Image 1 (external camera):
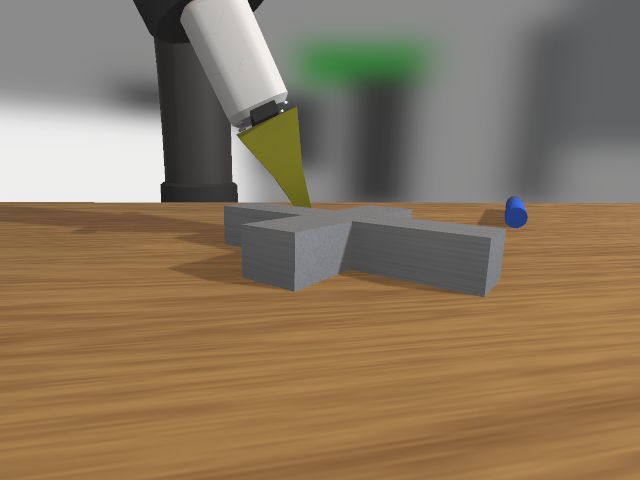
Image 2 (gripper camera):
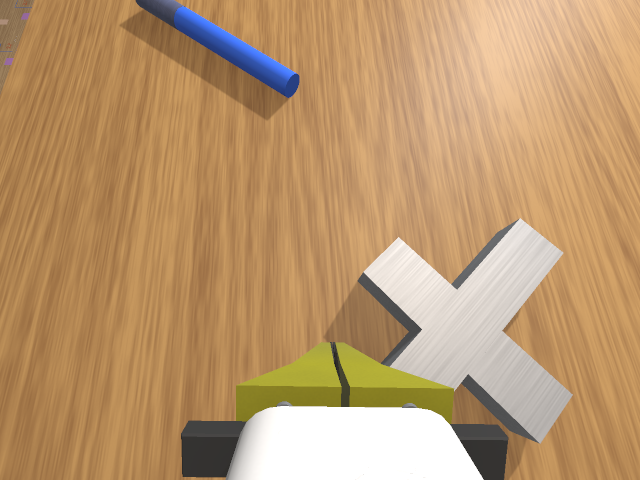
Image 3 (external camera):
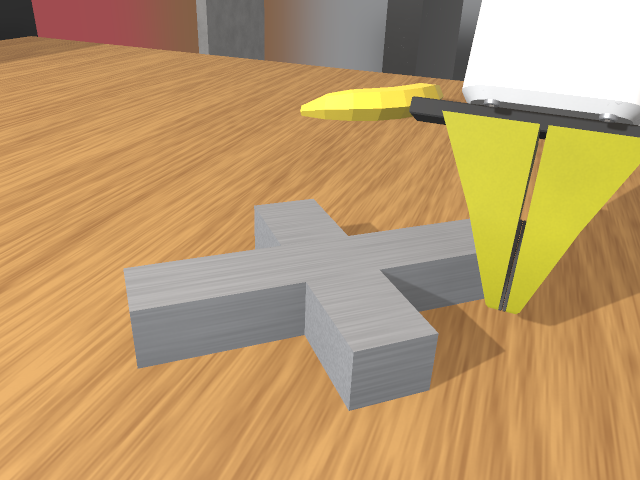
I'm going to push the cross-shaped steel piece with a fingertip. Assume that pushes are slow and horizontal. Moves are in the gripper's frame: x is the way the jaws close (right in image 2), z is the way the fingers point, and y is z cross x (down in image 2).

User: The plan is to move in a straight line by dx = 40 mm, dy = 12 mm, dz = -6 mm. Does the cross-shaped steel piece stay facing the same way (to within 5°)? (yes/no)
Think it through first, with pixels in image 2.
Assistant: The push goes from [332, 347] to [417, 379].
In image 2, it goes mostly right.
The center of mass is at [452, 331].
The push's line passes below the center of mass.
Pushing right, below the center of mass, turns it counterclockwise.
Answer: no
